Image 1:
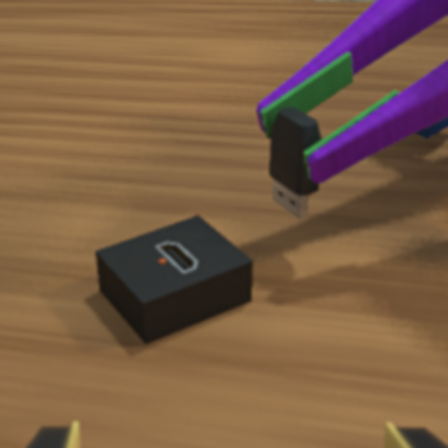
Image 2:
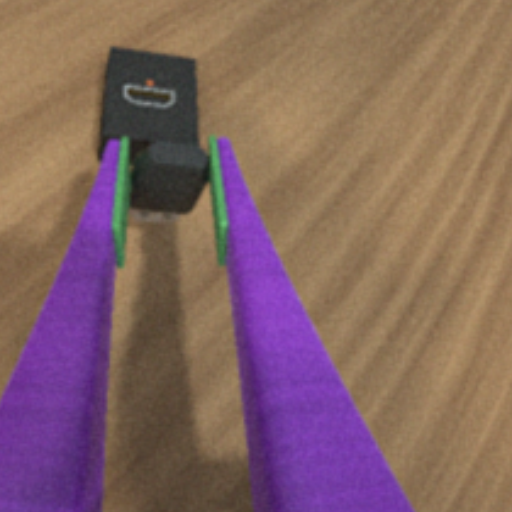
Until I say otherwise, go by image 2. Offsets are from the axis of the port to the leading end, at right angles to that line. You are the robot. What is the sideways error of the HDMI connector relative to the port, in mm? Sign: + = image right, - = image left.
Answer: +12.6 mm

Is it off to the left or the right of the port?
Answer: right

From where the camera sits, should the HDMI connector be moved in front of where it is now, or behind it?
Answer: behind

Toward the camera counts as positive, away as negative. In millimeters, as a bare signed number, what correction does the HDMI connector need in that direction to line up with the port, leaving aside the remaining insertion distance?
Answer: -40.1
